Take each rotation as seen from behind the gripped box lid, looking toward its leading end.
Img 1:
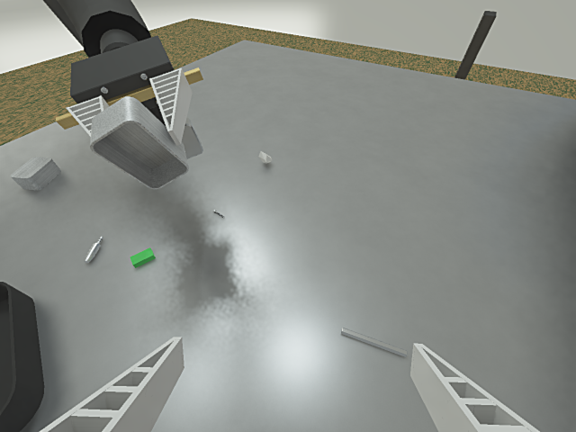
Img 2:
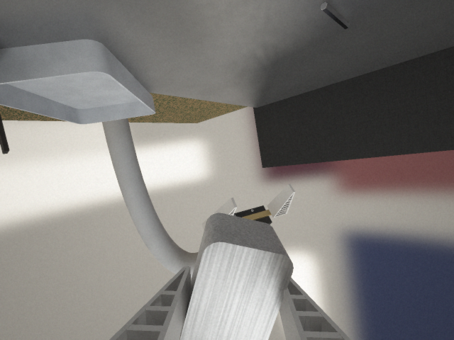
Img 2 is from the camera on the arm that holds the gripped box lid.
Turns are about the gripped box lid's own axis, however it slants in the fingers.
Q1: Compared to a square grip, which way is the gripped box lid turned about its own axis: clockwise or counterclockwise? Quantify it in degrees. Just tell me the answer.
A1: Clockwise, 15 deg
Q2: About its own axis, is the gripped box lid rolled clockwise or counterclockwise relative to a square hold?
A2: Clockwise
